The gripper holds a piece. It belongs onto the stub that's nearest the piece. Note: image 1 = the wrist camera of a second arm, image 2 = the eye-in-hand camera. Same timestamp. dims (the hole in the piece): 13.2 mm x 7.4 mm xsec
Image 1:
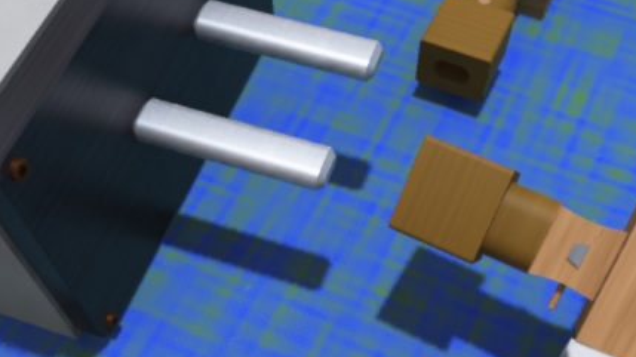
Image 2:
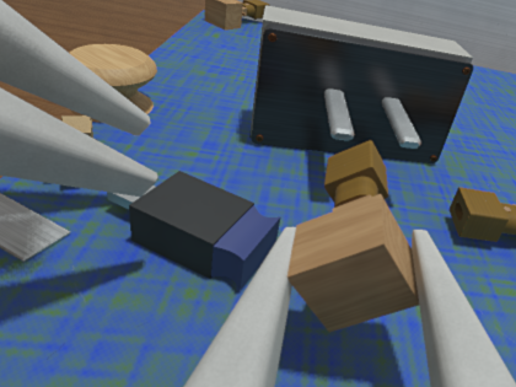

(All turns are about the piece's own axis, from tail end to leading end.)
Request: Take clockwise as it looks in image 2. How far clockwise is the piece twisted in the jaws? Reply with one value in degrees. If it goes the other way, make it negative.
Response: -27
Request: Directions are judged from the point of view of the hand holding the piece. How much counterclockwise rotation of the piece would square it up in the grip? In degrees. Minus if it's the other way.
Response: -27
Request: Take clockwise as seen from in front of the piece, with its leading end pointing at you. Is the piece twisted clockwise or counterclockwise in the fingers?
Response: clockwise
